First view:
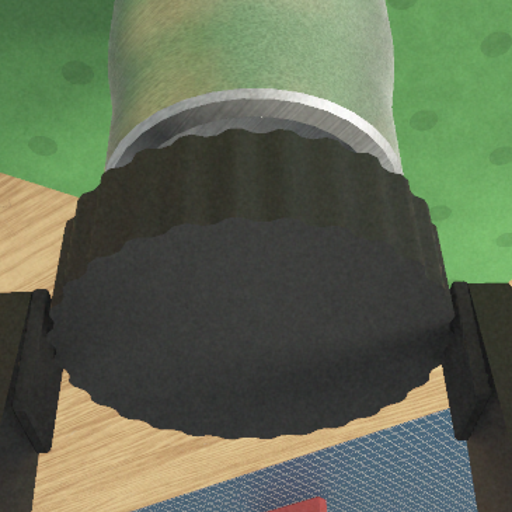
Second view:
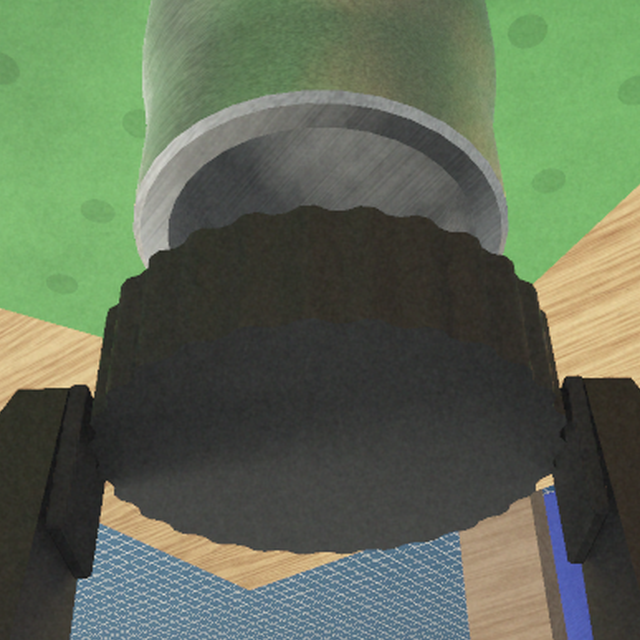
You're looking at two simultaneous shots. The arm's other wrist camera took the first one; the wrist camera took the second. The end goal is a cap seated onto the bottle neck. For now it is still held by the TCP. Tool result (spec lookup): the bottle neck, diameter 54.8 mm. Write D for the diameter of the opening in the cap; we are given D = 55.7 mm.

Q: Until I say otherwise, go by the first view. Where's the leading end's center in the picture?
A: (253,266)

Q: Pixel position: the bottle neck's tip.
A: (255,207)

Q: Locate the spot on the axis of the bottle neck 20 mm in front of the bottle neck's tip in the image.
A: (257,298)

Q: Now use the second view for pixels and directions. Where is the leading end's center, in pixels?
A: (329,358)

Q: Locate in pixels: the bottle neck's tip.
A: (323,247)

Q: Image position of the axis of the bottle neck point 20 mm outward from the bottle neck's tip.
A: (324,357)

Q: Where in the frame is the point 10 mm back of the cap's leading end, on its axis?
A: (330,419)

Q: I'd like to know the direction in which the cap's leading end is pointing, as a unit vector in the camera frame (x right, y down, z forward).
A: [-0.05, -0.81, 0.58]

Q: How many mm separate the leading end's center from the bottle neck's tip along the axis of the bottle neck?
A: 16.8 mm

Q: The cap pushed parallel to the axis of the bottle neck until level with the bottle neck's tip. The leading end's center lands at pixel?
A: (327,268)

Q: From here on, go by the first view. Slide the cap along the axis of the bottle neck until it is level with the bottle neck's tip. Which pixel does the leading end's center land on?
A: (251,191)

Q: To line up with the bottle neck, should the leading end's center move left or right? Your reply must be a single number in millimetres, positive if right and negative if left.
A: 0.6

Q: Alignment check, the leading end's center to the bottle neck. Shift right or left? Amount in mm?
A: right, 0.6 mm

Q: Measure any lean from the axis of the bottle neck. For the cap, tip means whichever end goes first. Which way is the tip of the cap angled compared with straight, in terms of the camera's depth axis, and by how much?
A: Away from the camera, 2°

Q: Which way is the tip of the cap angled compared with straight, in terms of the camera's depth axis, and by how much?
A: Away from the camera, 2°

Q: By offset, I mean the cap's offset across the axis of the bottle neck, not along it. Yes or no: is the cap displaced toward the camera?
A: Yes

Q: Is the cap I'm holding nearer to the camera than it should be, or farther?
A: It's nearer than it should be.
